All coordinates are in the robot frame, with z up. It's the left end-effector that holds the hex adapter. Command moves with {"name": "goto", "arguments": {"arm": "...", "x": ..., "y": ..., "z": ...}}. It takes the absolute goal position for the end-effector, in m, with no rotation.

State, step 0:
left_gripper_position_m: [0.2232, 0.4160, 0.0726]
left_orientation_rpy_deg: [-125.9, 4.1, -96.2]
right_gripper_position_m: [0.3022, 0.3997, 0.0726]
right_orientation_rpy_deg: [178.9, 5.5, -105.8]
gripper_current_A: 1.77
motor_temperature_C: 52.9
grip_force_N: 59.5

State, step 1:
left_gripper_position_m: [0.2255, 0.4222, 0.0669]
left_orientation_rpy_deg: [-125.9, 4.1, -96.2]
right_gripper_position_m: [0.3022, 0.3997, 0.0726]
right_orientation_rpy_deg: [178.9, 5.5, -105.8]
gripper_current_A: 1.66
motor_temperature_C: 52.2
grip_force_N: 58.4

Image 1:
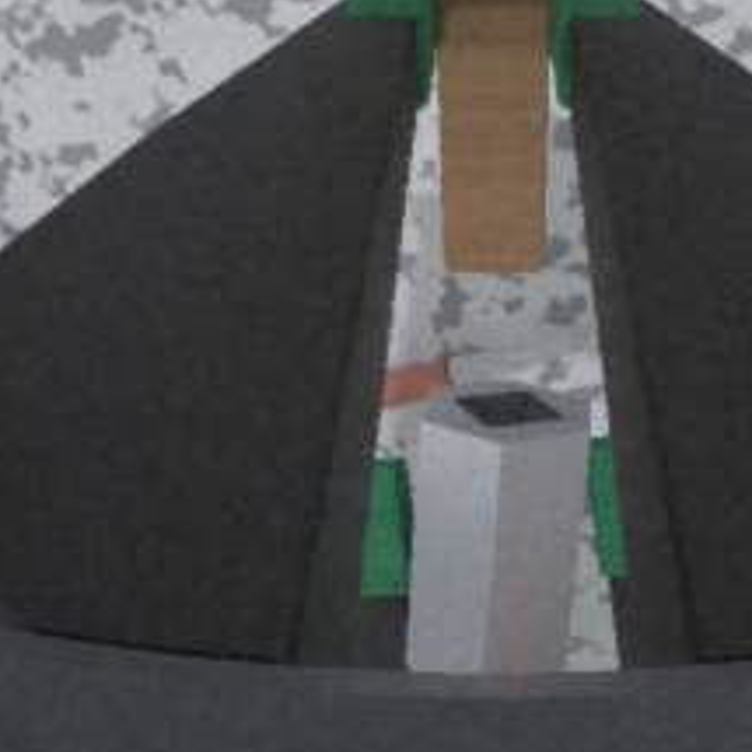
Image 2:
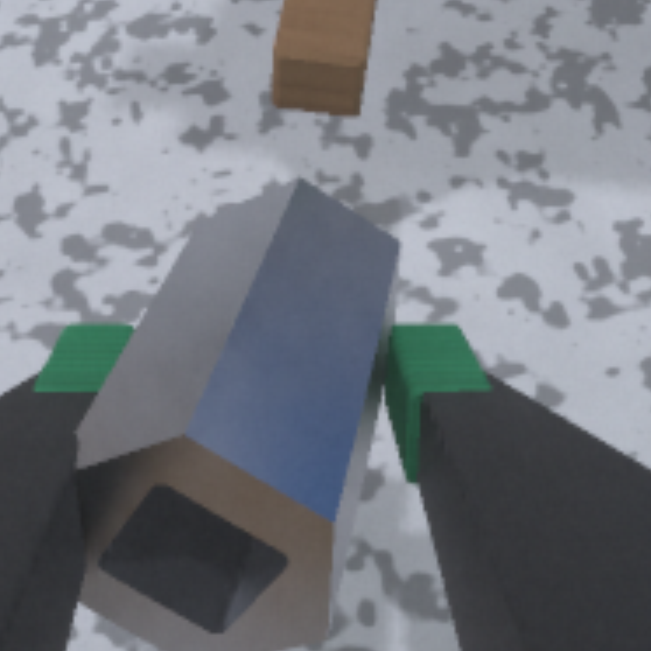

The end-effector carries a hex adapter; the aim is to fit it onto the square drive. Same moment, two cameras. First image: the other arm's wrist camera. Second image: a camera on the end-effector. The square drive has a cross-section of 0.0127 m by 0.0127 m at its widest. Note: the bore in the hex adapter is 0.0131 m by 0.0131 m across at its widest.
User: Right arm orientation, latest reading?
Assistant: [178.9, 5.5, -105.8]
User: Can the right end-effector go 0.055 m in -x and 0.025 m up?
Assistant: {"name": "goto", "arguments": {"arm": "right", "x": 0.2472, "y": 0.3997, "z": 0.0976}}
